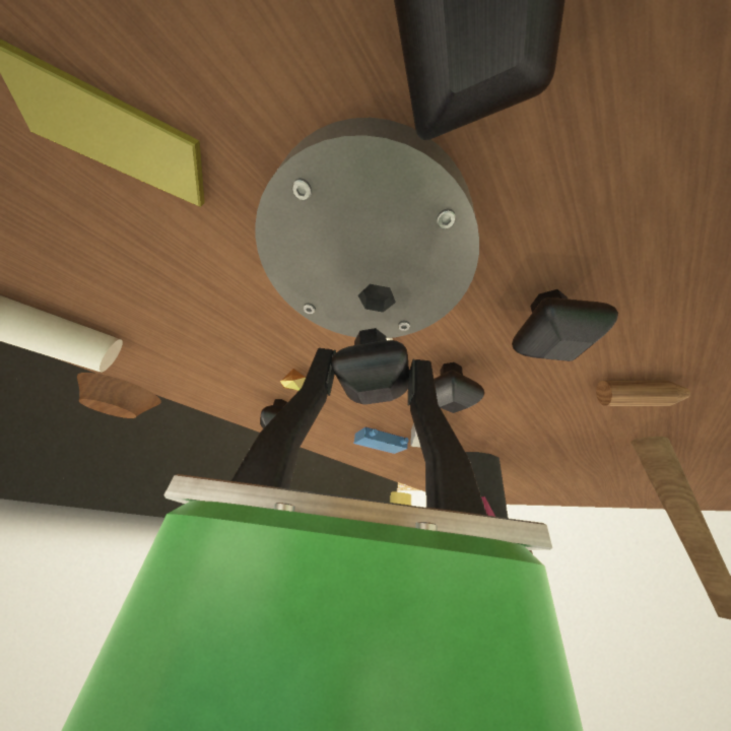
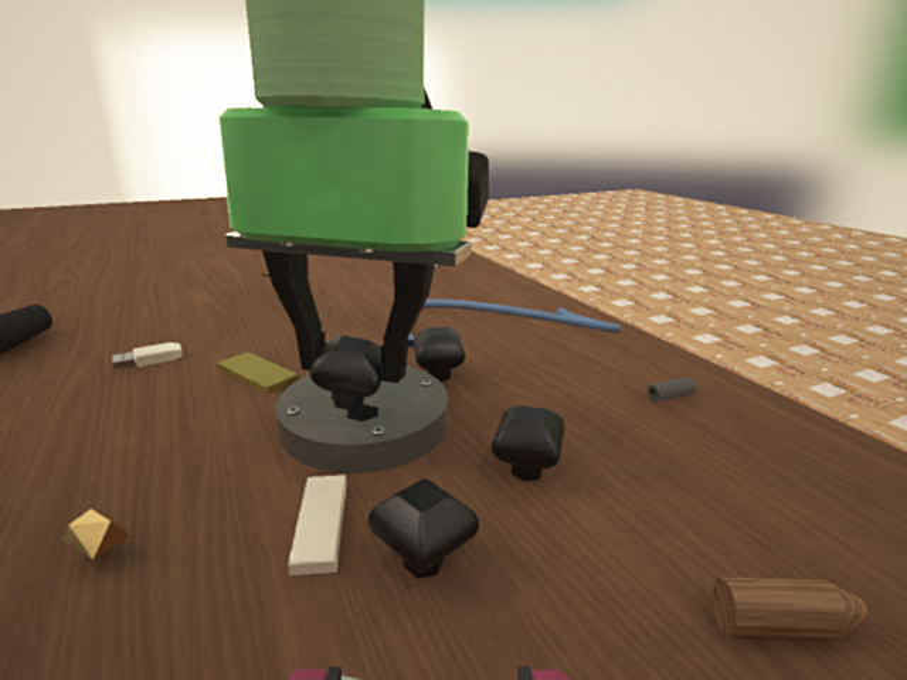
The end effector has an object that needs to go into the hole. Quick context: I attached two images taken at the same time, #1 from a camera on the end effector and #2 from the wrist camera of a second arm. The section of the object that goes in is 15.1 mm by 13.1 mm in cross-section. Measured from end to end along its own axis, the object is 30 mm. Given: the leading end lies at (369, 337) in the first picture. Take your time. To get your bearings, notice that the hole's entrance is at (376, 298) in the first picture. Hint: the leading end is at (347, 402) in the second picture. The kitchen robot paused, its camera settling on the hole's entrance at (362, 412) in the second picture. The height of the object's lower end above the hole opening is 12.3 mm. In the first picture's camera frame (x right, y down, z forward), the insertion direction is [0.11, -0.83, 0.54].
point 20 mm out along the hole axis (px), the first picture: (372, 332)
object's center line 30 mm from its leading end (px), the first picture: (375, 395)
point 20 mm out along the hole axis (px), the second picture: (360, 375)
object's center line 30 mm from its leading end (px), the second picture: (353, 344)
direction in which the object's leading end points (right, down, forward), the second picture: [-0.18, 0.89, 0.43]
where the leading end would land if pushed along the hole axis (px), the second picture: (348, 425)
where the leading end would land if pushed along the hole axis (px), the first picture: (372, 318)
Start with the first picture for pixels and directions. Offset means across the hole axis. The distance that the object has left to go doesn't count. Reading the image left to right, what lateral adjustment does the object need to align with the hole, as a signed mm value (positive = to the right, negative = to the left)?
+0.8 mm
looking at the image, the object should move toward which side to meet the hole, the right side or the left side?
the right side
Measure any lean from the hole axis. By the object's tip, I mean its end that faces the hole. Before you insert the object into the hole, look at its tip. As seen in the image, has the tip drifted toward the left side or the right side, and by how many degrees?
The left side, 10 degrees
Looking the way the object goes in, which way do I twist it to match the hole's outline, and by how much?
Clockwise, 18°
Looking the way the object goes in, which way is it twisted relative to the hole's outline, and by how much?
Counterclockwise, 18°
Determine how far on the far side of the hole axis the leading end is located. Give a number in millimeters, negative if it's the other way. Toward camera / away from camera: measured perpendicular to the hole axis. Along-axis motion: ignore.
12.8
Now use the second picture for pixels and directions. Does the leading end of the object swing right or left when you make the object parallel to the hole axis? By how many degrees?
right, 9°
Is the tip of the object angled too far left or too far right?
Too far left
